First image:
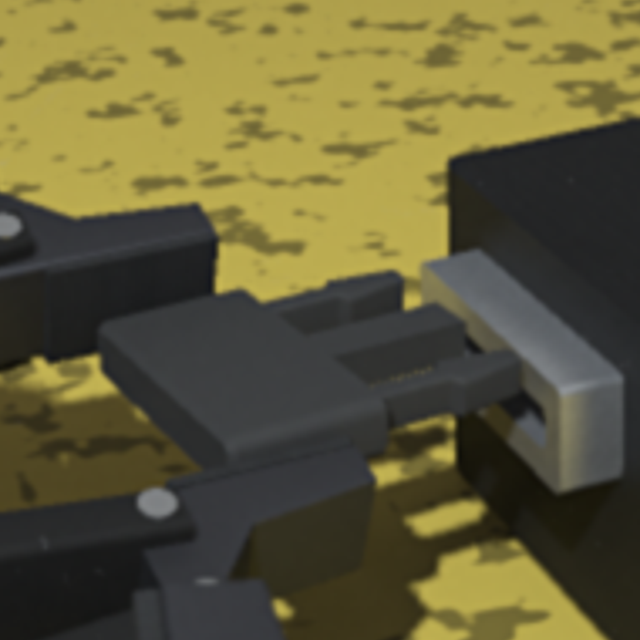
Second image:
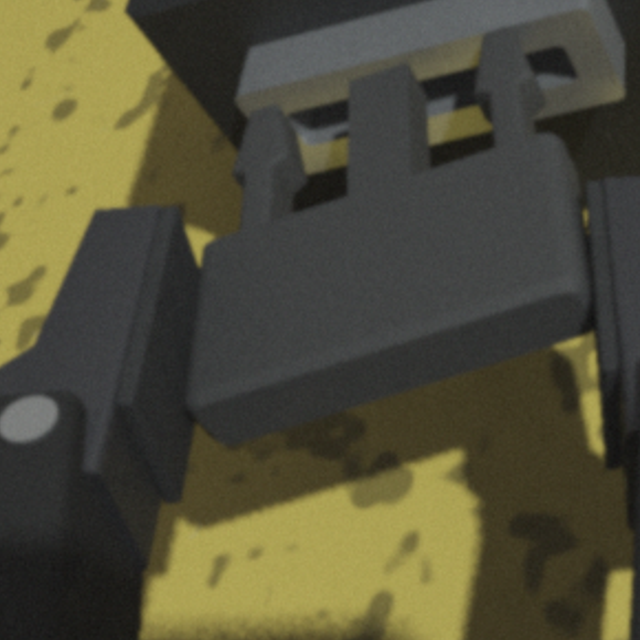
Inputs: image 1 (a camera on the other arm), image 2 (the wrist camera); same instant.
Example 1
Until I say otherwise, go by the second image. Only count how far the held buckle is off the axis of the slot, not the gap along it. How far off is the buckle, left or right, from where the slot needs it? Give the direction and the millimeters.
5 mm left
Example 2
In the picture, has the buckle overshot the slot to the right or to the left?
It has overshot to the left.
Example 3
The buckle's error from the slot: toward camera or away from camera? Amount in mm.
Toward camera, 4 mm.
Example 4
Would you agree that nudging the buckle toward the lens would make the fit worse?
Yes
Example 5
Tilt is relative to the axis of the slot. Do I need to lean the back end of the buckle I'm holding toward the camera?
No.
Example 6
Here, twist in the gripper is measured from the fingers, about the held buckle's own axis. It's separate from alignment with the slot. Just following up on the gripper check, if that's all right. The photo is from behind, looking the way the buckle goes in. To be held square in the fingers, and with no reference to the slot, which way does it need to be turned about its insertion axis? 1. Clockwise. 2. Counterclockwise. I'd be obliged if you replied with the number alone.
1
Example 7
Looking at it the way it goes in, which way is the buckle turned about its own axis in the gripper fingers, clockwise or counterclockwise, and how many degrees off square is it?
16° counterclockwise
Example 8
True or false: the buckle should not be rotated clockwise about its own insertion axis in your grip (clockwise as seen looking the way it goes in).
False
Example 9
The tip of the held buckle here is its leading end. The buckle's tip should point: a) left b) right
b
